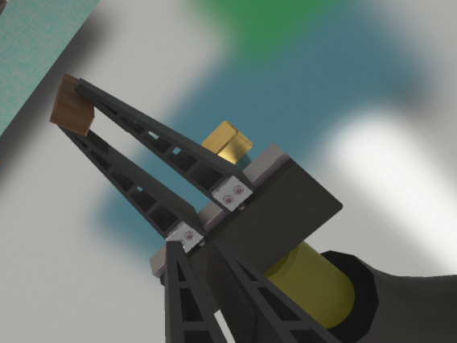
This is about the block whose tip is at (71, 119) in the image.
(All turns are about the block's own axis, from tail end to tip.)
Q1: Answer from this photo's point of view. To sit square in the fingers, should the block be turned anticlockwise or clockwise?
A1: Clockwise
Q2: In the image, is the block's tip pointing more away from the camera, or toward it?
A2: Toward
